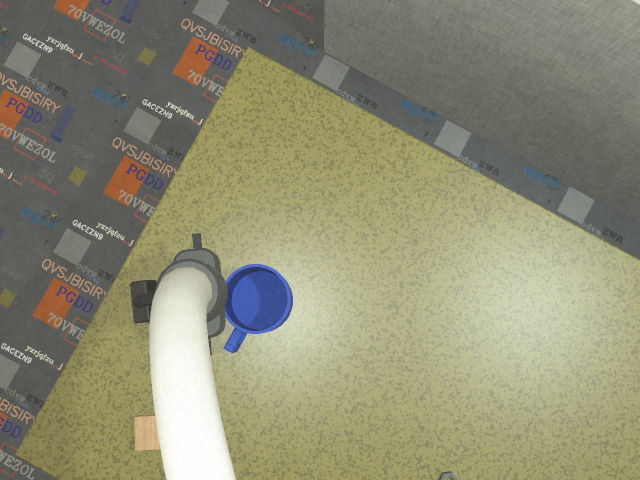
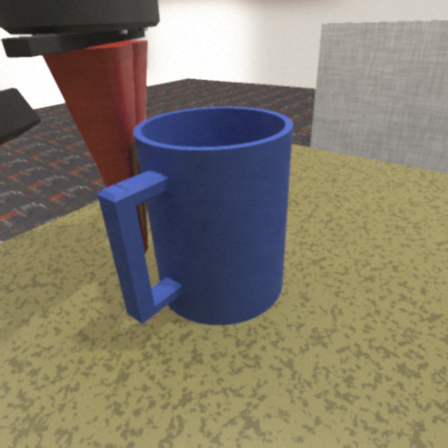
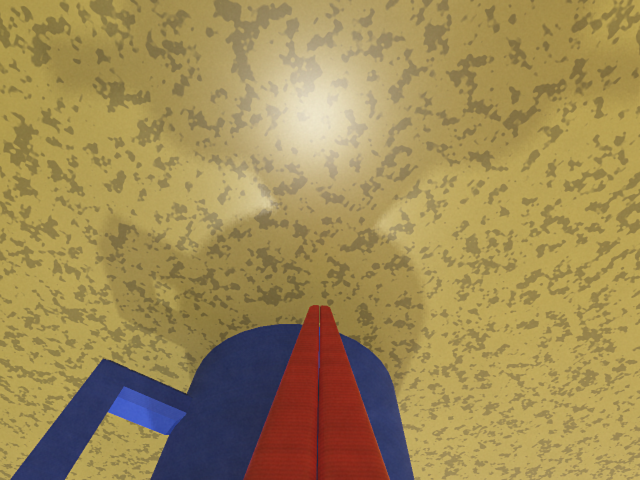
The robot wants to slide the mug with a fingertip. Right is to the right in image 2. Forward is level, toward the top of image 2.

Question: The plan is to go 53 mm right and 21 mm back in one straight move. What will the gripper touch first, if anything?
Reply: The mug
